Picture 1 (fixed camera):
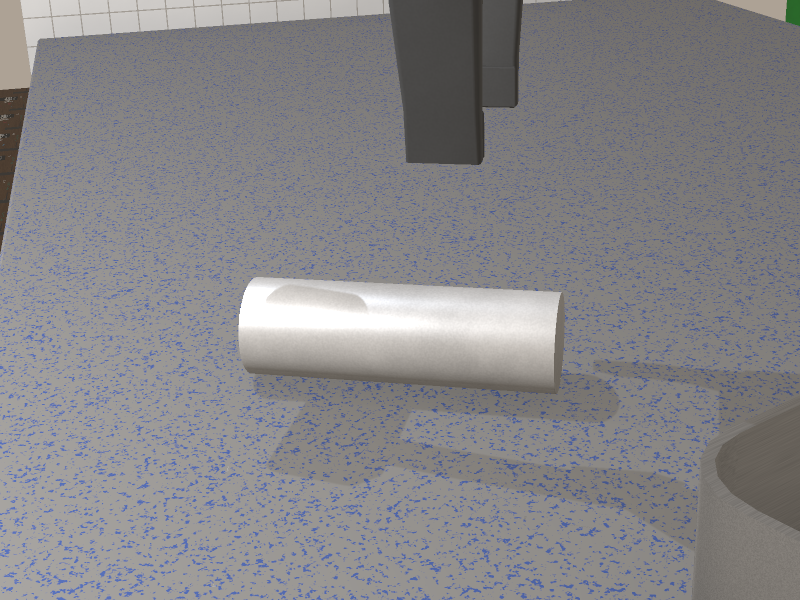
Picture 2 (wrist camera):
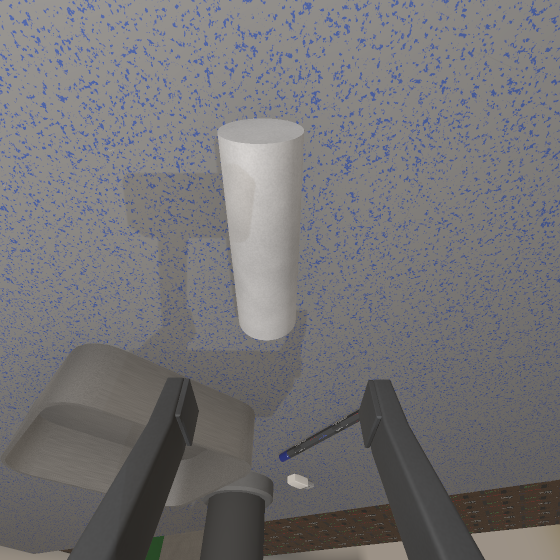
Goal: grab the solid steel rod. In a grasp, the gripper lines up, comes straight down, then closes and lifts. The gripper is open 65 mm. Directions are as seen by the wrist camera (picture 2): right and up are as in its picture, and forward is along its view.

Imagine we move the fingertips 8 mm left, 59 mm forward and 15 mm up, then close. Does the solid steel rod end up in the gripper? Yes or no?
No
